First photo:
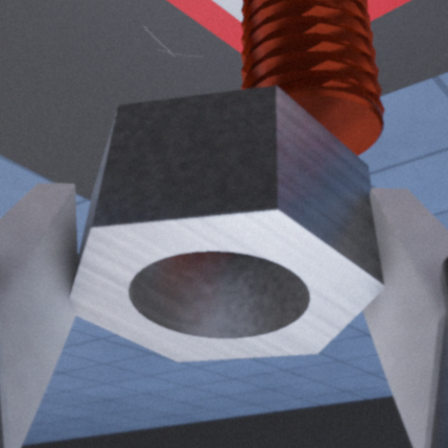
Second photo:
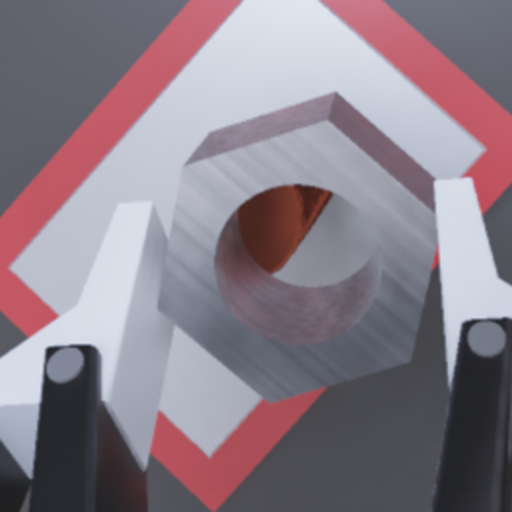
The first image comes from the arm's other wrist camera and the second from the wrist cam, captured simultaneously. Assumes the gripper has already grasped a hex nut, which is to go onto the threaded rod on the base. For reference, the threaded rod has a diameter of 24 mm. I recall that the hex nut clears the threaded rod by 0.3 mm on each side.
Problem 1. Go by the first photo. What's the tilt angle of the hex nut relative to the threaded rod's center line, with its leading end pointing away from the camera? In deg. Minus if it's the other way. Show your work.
If it were straight, the hex nut would be seen about 62° from end-on
It's seen about 53° from end-on
Its back end leans 62 - 53 = 9° closer to the camera, so its leading end points farther from the camera
Answer: +9
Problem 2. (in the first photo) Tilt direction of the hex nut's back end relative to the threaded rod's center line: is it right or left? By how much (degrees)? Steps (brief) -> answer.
Leading end at [225, 178]
20 mm back along its center line: [219, 296]
If it were straight, that would be at [223, 305]
The difference has a component of 2.4 px left
At about 7.24 px/mm, that's 2.4 / 7.24 = 0.3 mm
Its back end leans asin(0.3 / 20) = 1° that way, so its leading end points right
Answer: left, 1°
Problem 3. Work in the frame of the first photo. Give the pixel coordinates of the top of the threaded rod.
[313, 134]
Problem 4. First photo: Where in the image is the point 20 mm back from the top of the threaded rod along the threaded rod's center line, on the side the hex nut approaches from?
[322, 250]
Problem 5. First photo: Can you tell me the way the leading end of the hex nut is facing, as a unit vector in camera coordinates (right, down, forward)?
[0.02, -0.71, 0.70]
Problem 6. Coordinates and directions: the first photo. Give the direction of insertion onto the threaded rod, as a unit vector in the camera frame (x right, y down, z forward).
[0.00, -0.82, 0.58]
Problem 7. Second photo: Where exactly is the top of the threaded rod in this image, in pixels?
[237, 219]
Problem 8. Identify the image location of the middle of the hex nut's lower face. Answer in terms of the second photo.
[310, 217]
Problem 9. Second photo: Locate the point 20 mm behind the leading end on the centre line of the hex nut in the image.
[298, 264]
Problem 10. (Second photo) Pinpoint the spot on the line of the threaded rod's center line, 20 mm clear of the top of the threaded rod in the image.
[210, 244]
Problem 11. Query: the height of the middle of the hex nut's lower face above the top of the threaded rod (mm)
8.0 mm
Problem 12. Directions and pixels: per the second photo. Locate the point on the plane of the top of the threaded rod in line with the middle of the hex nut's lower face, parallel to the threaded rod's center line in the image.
[316, 208]
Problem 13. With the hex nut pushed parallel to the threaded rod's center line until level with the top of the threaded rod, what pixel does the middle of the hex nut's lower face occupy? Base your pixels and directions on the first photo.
[226, 135]
